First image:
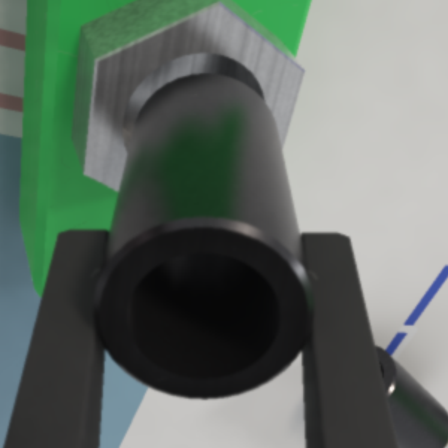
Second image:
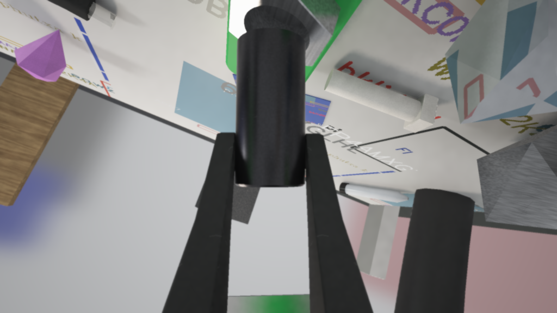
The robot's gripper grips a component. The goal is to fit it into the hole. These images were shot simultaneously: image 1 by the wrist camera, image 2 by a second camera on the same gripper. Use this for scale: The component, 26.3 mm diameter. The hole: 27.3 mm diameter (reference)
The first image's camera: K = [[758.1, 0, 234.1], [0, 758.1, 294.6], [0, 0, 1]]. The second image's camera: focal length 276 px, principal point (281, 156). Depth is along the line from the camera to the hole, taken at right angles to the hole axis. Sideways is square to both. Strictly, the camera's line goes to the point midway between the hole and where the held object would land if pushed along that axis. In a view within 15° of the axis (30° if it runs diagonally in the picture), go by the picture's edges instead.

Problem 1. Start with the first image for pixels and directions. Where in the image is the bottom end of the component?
(205, 146)
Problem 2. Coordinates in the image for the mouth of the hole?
(195, 123)
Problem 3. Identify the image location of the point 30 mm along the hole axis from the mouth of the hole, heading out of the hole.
(250, 222)
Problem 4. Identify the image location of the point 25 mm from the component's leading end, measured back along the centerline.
(205, 209)
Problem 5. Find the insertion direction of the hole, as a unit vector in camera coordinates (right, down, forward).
[-0.32, -0.67, 0.67]
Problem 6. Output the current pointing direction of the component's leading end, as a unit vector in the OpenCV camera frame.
[-0.03, -0.54, 0.84]
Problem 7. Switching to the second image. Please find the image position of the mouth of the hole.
(276, 33)
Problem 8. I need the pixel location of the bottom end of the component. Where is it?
(271, 45)
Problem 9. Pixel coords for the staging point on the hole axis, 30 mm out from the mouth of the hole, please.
(251, 100)
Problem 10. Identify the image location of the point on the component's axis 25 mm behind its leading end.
(270, 109)
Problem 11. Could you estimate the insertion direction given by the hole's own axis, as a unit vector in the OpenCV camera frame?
[0.30, -0.92, 0.24]
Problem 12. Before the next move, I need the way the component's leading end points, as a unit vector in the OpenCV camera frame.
[0.01, -1.00, 0.05]
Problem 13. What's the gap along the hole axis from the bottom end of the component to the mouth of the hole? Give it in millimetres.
6.3 mm
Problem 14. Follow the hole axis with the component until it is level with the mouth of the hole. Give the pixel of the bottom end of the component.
(276, 32)
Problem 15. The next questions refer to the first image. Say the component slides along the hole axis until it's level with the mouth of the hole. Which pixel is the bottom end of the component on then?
(195, 128)
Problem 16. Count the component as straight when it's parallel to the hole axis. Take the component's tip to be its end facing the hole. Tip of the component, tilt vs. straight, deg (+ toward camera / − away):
-17.8°
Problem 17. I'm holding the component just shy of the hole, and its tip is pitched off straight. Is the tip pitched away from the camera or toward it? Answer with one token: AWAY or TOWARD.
AWAY
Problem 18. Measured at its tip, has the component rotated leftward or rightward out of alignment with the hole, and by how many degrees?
Rightward, 10.7°
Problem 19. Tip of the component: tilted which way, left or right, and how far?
10.7° to the right
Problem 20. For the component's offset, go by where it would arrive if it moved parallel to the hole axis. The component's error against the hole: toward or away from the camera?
Away
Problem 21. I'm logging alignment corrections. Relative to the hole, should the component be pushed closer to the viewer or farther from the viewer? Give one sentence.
It should be pushed closer to the viewer.
